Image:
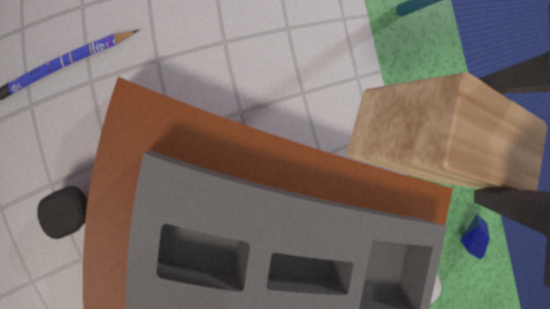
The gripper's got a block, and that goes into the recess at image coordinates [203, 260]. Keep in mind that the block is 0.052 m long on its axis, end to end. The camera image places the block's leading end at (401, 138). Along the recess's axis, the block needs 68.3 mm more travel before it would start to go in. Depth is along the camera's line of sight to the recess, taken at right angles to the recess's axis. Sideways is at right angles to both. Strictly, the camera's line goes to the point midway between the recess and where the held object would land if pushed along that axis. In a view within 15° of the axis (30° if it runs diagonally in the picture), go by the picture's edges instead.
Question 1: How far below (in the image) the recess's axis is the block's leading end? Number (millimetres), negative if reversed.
-95.9

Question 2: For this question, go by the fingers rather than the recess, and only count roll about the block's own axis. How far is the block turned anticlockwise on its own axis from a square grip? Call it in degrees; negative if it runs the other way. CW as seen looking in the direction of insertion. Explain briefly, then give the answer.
Across its leading end, its midline runs from (394, 168) to (409, 109)
Square in the fingers, that would run from (402, 169) to (401, 107)
So it's rolled about 17° clockwise
Answer: -17

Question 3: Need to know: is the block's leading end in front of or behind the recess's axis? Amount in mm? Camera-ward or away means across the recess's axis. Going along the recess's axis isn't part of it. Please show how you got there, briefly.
Leading end at (401, 138), recess at (203, 260)
Gap along the axis ≈ 68.3 mm
Pushed straight in, it lands at (330, 136)
Its miss has a component of 47.6 px away from the viewer
Scale that way ≈ 1.8 px/mm
Offset = 47.6 / 1.8 = 26.4 mm
Answer: 26.4 mm behind

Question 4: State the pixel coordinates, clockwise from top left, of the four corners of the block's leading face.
(364, 89), (446, 126), (434, 180), (347, 154)

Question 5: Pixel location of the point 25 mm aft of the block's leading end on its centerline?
(444, 140)

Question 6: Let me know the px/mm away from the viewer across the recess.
1.9
